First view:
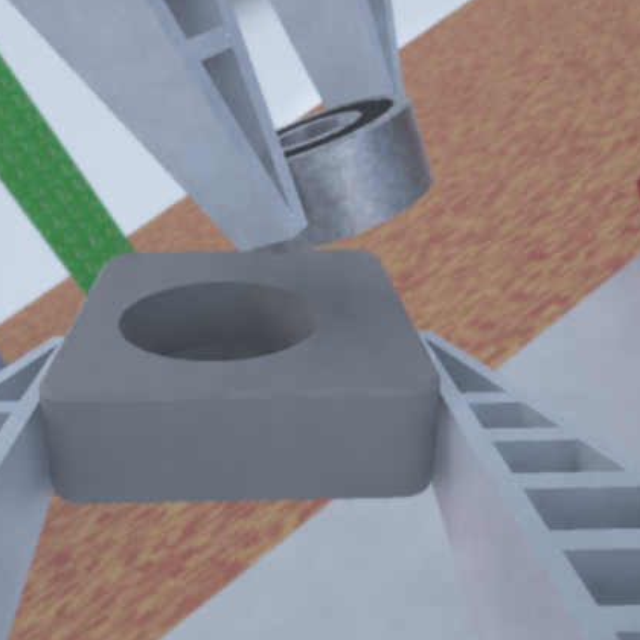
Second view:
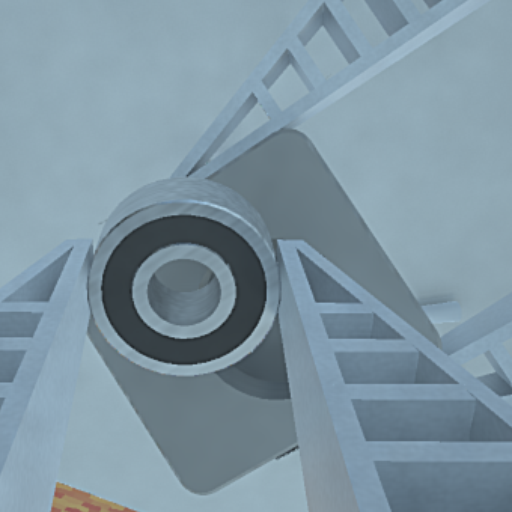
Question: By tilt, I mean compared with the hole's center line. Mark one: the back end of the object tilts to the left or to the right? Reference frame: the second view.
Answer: right

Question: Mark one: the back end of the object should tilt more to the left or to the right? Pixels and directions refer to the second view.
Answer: left

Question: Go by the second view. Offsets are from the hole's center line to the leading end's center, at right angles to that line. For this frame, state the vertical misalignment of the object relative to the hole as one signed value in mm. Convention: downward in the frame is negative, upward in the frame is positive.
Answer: +12.2 mm

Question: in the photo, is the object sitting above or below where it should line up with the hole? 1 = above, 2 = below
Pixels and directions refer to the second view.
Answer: 1

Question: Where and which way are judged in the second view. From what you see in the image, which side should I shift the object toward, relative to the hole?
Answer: The right

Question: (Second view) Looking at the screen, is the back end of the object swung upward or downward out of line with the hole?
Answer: downward
